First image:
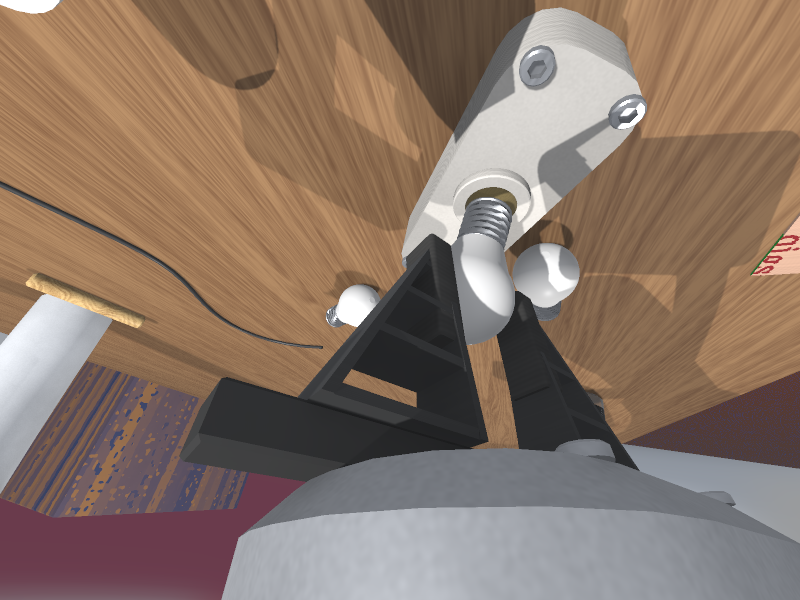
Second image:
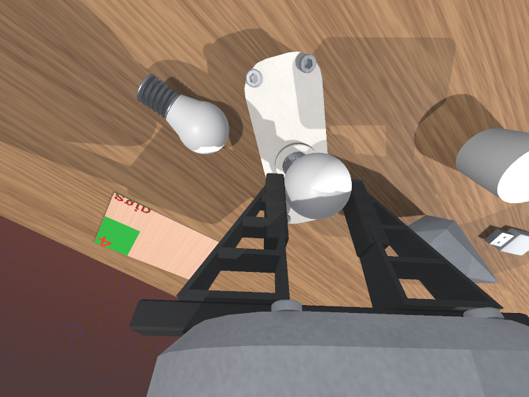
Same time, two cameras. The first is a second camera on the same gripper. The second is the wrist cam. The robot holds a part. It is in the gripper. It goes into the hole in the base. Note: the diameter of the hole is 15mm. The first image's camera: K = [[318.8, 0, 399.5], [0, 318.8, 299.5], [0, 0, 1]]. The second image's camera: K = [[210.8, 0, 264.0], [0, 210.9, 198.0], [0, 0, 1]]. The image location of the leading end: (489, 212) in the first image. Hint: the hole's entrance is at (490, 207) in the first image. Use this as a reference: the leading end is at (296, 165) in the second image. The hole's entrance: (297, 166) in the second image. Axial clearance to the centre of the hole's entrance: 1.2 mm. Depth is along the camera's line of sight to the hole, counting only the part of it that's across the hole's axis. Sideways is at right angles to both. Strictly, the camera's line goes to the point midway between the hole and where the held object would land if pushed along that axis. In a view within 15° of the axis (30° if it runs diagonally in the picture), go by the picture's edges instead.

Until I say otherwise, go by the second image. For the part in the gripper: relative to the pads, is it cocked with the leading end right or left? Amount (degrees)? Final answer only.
left, 5 degrees
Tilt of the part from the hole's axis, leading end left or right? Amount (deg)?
left, 8 degrees
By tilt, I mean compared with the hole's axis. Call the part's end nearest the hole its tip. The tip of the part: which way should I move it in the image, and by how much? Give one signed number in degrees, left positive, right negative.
-8°
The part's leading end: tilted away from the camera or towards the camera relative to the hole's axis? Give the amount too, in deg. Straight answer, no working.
away, 5 degrees
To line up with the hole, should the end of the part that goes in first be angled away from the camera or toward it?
toward
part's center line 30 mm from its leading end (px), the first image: (464, 298)
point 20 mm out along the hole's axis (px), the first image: (487, 261)
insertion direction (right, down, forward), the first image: [0.18, -0.86, 0.48]
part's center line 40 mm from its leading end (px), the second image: (326, 197)
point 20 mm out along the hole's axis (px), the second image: (303, 184)
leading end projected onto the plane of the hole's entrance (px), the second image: (296, 164)
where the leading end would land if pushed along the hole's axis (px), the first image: (489, 209)
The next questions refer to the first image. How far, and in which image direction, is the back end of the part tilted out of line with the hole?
9° to the left
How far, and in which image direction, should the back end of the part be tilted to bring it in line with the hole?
9° to the right
